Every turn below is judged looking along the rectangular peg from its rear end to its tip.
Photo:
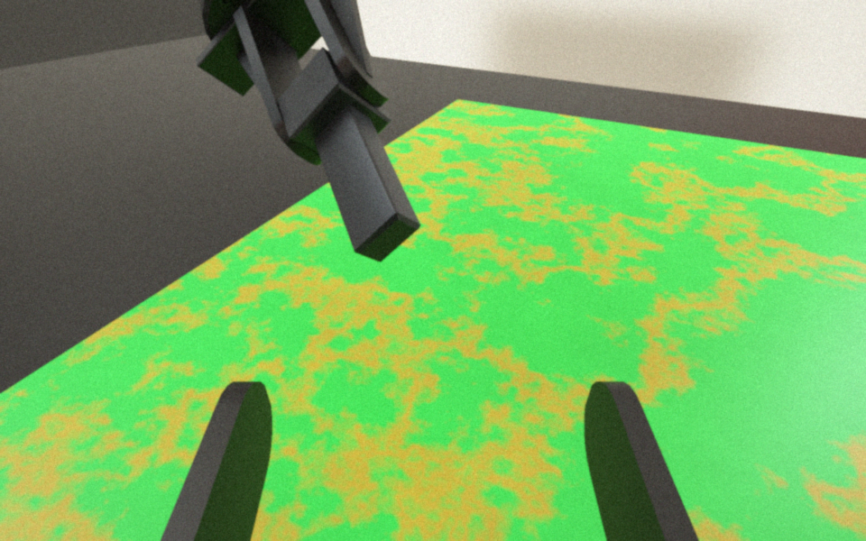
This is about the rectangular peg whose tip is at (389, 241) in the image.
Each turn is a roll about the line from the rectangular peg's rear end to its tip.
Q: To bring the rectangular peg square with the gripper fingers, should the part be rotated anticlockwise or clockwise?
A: Anticlockwise

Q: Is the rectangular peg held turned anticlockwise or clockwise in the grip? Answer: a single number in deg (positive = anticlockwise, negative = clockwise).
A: -4
